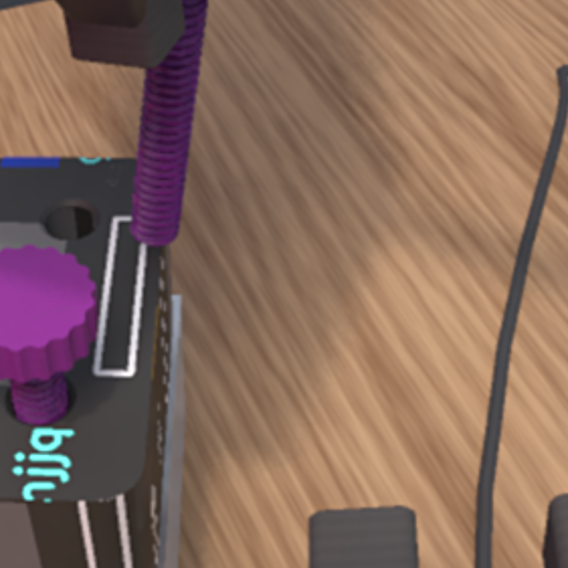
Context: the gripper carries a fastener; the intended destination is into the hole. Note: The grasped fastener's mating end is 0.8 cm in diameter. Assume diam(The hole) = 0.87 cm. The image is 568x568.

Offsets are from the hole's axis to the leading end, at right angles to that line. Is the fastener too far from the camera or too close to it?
Too close to the camera, by 8.2 mm.
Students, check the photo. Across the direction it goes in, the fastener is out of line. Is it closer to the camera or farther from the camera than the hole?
Closer
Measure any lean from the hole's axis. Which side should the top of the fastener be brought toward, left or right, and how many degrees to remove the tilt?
Left, 7°
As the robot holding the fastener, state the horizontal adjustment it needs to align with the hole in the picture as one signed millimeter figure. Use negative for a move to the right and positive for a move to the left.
+13.5 mm
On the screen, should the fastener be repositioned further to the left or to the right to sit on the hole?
It should be repositioned further to the left.
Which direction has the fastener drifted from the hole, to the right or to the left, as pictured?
It has drifted to the right.
